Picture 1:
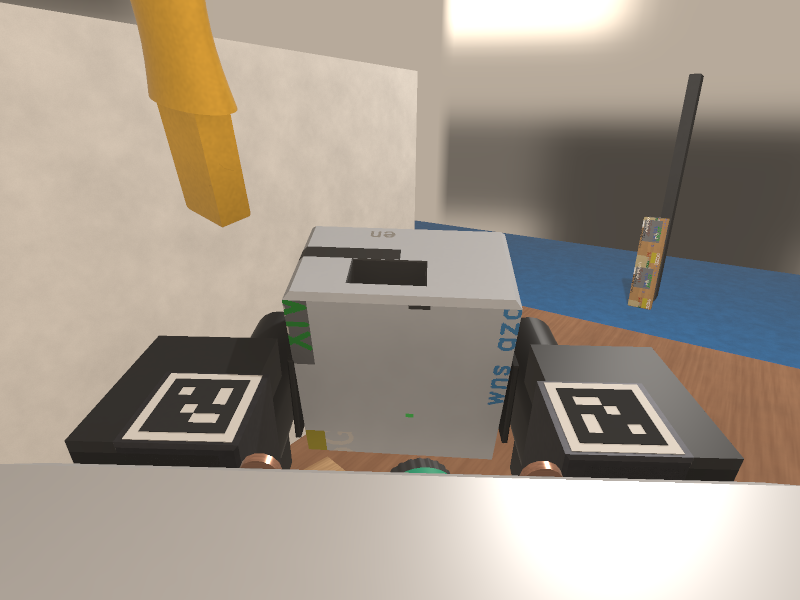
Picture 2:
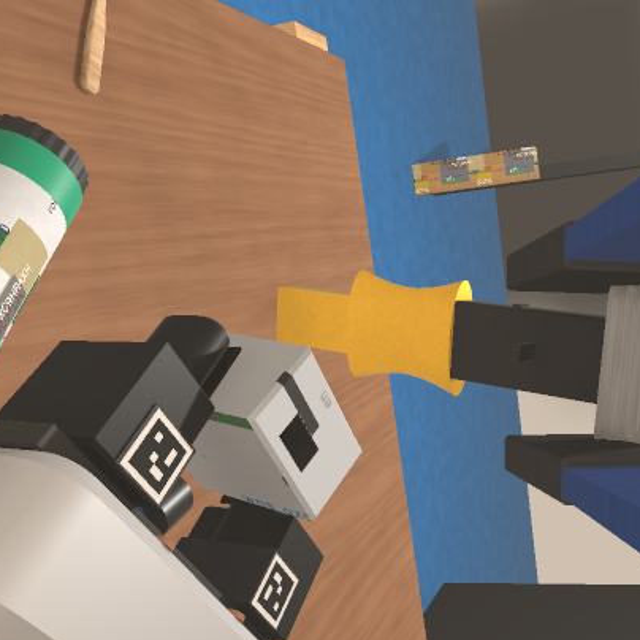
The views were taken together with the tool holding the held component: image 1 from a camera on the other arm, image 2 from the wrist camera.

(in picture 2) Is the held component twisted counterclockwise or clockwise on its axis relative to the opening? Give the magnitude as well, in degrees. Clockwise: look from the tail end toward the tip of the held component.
clockwise, 37 deg
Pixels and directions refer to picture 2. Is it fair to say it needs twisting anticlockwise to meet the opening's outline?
Yes
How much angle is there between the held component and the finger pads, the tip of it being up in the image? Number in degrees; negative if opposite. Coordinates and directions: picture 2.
+8
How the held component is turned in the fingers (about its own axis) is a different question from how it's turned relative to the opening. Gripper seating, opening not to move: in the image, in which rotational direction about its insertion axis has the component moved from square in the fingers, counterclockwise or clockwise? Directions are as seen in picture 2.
Counterclockwise
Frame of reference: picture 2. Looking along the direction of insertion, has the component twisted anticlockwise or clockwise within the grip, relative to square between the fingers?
anticlockwise
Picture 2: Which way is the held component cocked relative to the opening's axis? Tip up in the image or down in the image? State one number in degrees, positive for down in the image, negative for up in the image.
0
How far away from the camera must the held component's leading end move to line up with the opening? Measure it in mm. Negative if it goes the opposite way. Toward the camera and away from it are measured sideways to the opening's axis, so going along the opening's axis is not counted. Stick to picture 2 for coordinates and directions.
+21
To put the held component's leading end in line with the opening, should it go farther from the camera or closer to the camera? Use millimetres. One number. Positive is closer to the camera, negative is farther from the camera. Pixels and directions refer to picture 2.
-21
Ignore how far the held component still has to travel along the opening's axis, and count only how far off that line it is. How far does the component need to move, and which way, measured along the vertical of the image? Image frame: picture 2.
31 mm toward the bottom
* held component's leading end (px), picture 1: (218, 212)
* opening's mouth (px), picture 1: (387, 271)
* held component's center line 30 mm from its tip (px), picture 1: (178, 48)
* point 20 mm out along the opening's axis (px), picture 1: (386, 168)
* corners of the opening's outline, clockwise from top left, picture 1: (353, 258), (426, 261), (425, 285), (346, 282)
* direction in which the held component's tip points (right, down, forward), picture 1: [0.00, 0.80, 0.60]
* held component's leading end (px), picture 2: (286, 313)
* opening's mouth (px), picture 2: (299, 443)
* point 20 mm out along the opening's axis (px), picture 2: (361, 458)
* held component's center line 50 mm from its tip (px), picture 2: (470, 340)
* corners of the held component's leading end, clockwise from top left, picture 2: (277, 287), (296, 287), (294, 338), (276, 339)
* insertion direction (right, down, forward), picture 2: [-0.88, -0.15, 0.45]
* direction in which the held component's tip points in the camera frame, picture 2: [-0.88, -0.15, 0.45]
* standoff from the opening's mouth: 5 mm
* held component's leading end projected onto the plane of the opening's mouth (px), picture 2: (270, 310)
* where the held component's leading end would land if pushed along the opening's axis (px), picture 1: (224, 234)
